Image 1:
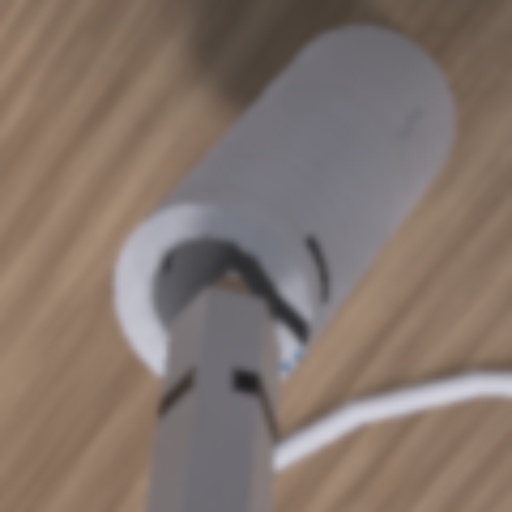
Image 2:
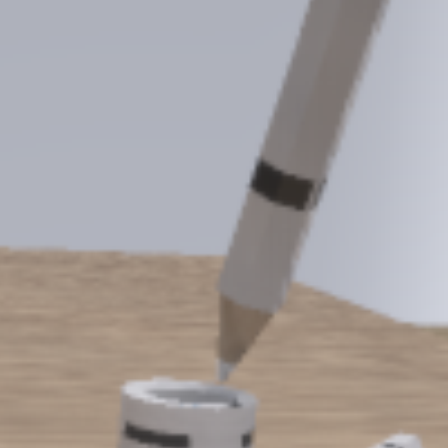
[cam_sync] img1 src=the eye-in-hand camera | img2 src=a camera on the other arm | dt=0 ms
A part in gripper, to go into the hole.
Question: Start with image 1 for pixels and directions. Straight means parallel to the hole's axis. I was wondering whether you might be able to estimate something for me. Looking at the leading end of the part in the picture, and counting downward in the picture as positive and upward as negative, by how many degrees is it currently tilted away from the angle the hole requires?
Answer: -2.1°

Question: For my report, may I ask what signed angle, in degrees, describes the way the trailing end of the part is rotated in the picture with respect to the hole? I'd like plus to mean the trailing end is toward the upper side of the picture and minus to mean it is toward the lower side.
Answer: -2.1°

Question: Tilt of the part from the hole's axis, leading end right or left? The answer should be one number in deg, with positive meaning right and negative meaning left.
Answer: -15.8

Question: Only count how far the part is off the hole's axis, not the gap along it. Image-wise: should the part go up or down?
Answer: Down
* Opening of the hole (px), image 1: [211, 303]
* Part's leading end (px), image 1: [232, 276]
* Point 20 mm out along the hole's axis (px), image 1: [140, 389]
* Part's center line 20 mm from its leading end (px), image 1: [222, 373]
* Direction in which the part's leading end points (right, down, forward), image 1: [0.00, -0.58, 0.81]
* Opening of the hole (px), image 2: [189, 393]
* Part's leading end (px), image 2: [221, 380]
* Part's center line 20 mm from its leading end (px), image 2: [266, 248]
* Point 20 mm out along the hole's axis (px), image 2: [203, 249]
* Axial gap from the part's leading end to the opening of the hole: 2 mm
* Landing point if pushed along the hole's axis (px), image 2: [219, 393]
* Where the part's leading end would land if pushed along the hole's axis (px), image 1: [238, 268]

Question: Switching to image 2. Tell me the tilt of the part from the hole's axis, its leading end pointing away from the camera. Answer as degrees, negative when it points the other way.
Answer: 10.0

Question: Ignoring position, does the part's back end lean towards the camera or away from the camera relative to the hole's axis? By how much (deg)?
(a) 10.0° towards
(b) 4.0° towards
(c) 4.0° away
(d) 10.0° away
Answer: a
